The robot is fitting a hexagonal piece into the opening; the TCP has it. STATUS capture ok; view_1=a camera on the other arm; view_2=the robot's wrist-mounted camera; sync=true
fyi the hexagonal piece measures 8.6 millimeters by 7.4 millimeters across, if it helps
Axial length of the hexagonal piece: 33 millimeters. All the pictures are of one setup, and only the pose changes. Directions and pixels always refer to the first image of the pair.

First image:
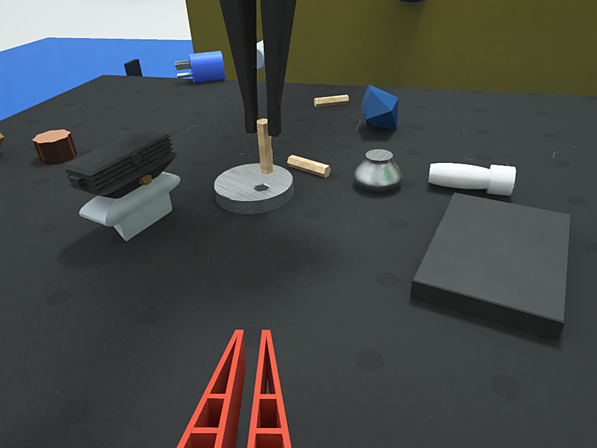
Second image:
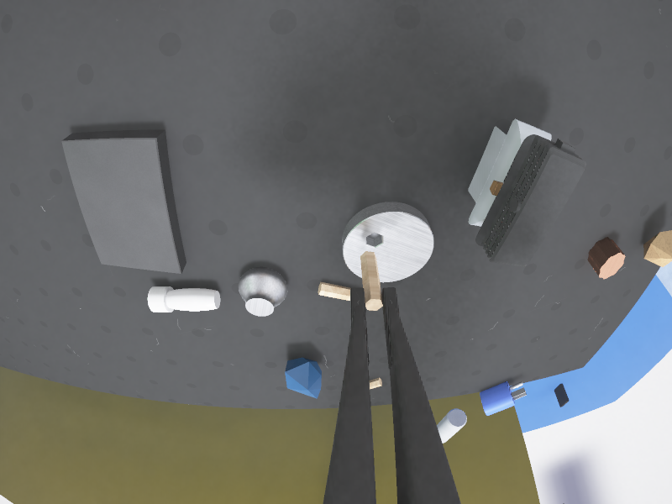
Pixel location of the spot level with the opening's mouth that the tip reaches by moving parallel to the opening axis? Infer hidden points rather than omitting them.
(268, 187)

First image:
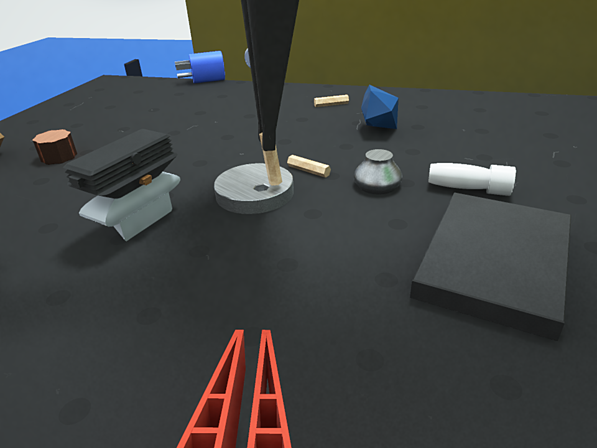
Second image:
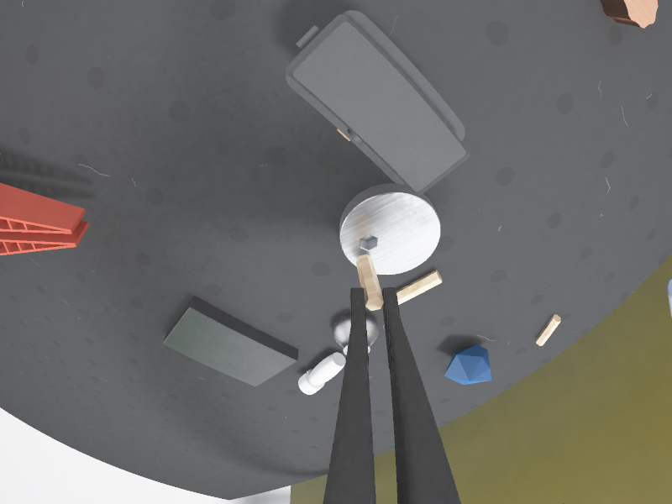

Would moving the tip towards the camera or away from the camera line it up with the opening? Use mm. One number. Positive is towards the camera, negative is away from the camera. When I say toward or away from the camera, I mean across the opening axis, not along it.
-0.9

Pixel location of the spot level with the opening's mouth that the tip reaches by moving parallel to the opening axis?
(276, 186)
